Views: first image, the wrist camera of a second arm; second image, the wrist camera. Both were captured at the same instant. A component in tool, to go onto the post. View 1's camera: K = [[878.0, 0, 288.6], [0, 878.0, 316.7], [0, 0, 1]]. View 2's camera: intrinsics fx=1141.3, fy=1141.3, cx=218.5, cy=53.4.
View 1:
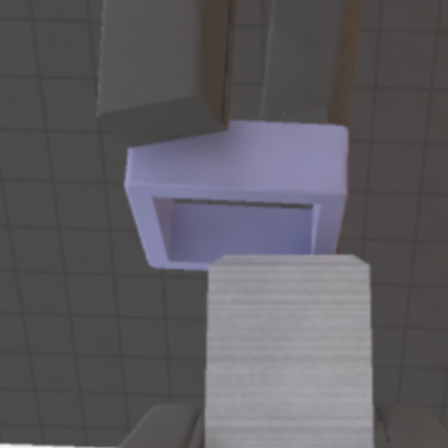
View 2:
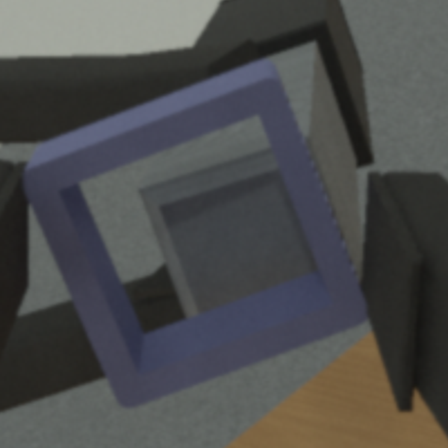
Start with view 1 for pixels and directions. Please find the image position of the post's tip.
[289, 272]

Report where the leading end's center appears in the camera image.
[238, 235]

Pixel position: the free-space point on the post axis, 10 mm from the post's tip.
[289, 202]

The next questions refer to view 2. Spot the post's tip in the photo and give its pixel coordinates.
[251, 251]

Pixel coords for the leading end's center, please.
[198, 216]

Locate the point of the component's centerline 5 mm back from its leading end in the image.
[197, 232]

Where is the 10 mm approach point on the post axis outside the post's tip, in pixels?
[244, 287]

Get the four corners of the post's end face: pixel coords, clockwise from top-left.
[158, 206], [296, 162], [343, 296], [207, 336]

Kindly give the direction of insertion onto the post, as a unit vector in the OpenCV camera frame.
[0.10, -0.19, 0.98]

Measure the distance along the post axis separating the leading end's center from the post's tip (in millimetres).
4.2

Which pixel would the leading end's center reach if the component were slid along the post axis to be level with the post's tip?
[202, 203]

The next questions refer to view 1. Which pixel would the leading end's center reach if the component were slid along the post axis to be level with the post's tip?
[237, 265]

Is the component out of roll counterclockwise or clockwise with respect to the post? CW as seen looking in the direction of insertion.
Counterclockwise

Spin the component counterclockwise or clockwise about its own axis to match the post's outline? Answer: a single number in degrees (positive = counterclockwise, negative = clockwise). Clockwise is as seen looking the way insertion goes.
-2

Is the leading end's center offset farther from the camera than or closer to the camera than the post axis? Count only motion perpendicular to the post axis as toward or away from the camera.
Closer

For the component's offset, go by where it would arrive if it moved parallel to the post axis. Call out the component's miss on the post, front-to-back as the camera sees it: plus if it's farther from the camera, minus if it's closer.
-3.1 mm

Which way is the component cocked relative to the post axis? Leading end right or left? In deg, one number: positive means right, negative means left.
-2

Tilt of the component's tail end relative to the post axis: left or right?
Right

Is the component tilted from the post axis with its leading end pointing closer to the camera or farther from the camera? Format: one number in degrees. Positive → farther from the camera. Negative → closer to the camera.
-5

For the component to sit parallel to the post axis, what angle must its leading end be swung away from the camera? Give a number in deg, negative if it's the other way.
5

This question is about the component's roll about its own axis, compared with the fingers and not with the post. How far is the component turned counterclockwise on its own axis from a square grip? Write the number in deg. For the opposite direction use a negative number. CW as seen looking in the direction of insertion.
23
